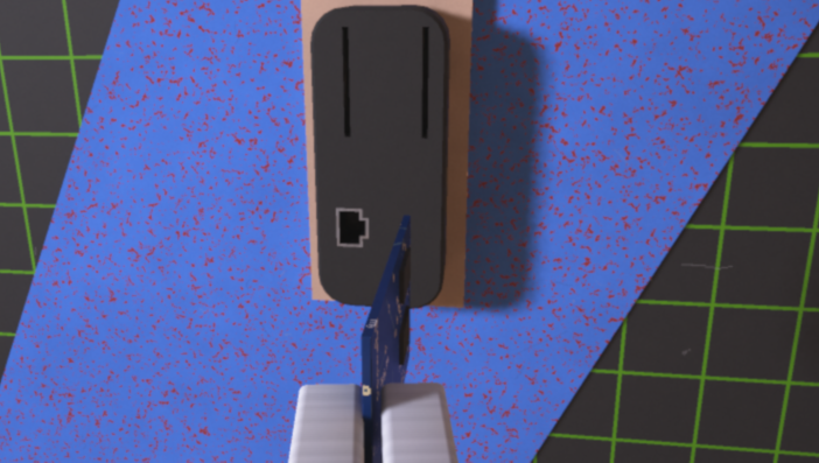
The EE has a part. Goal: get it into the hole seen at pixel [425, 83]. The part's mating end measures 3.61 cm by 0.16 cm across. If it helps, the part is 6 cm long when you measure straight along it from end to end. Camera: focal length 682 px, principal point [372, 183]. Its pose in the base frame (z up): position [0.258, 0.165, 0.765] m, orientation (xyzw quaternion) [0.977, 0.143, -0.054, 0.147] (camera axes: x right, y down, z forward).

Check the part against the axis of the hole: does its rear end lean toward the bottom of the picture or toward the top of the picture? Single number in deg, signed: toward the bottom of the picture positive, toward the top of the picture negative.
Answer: -1
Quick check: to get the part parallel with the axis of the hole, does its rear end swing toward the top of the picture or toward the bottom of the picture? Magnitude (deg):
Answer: down, 1°
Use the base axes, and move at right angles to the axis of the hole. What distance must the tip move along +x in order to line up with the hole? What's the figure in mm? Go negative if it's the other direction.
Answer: -12.1
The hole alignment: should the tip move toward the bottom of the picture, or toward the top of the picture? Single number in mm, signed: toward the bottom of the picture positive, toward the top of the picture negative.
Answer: -39.0
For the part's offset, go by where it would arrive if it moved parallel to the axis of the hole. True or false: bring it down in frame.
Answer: False
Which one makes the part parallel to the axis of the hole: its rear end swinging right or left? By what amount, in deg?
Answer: 0°
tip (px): [406, 286]
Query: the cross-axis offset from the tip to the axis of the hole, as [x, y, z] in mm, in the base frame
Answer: [-12.1, 37.1, 0.0]
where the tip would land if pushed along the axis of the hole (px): [427, 197]
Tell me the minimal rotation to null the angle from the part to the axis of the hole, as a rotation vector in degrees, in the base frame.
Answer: [1, 0, 0]
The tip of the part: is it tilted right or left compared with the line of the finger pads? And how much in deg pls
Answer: right, 9°
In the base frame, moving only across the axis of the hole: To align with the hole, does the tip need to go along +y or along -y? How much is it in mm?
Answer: +y, 37.1 mm
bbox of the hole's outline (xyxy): [421, 26, 429, 138]
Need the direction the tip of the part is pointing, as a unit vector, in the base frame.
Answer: [0.01, -0.01, -1.00]
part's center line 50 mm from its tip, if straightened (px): [378, 408]
